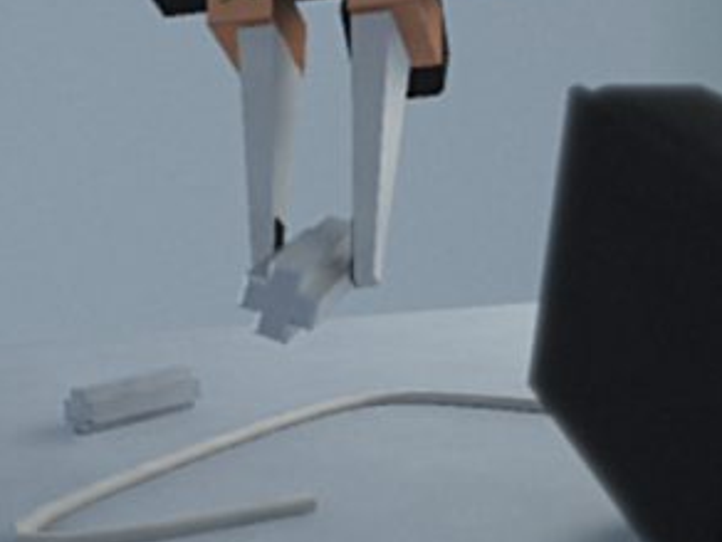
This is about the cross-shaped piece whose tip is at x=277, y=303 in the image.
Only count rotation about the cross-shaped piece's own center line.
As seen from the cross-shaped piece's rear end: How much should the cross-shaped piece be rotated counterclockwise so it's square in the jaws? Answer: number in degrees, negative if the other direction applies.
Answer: -20.7
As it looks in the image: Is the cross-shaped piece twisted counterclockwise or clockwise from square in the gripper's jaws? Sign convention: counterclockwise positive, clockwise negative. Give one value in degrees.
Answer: -20.7
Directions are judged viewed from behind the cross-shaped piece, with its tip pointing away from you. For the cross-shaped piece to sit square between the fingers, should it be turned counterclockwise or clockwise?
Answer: clockwise
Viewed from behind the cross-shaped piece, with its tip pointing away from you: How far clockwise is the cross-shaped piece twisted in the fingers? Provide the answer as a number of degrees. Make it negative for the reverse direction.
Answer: -20.7
